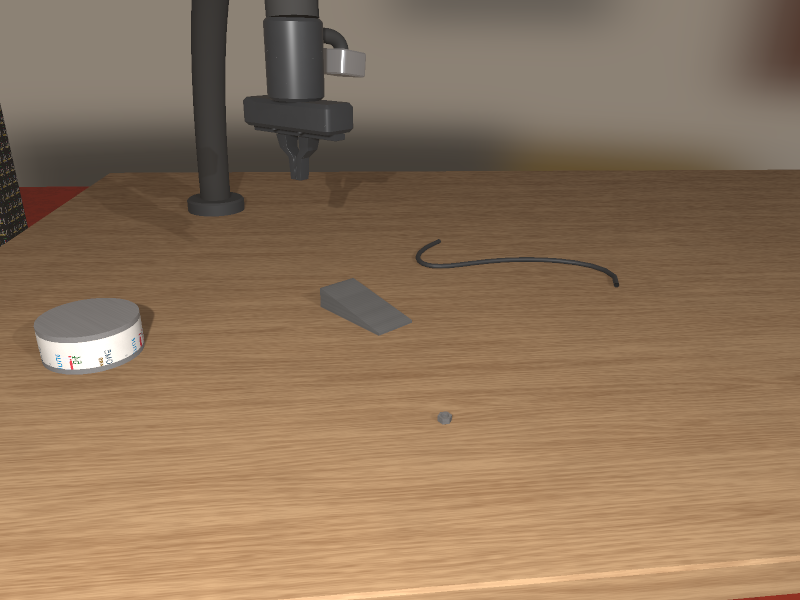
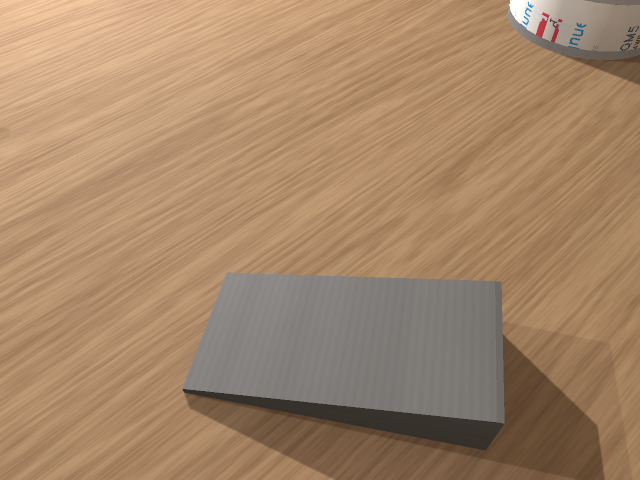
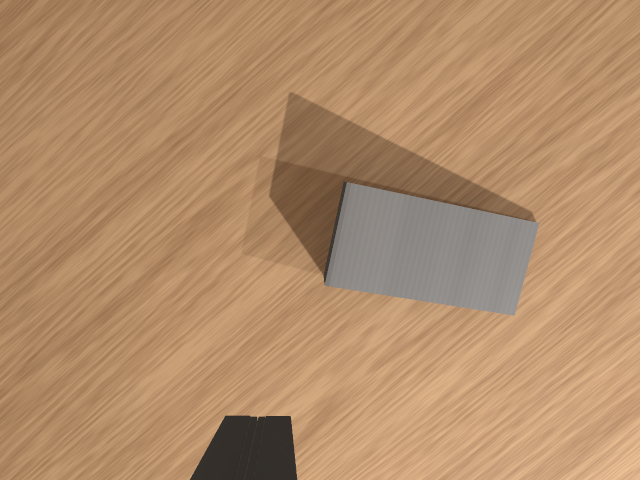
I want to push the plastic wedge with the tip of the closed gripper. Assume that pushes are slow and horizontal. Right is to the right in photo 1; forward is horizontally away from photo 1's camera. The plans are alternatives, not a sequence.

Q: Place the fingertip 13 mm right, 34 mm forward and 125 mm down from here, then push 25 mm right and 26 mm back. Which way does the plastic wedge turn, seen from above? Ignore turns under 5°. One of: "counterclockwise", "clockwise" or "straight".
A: straight

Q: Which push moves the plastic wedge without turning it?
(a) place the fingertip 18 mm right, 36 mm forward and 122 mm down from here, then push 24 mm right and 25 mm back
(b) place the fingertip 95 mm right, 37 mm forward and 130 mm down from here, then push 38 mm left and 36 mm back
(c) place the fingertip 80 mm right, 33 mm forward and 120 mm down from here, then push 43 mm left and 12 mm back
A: (a)

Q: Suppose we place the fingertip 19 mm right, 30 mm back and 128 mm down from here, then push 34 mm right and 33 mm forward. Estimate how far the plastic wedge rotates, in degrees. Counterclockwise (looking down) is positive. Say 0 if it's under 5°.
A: -30

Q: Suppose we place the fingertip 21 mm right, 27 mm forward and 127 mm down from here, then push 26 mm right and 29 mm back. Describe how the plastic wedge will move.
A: It slides along with almost no turn.

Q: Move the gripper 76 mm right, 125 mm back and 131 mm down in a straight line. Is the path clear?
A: Yes

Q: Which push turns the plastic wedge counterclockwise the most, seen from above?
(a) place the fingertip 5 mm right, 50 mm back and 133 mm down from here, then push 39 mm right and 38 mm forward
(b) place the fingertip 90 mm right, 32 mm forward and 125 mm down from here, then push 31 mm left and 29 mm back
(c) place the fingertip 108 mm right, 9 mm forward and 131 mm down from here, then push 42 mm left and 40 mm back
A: (b)
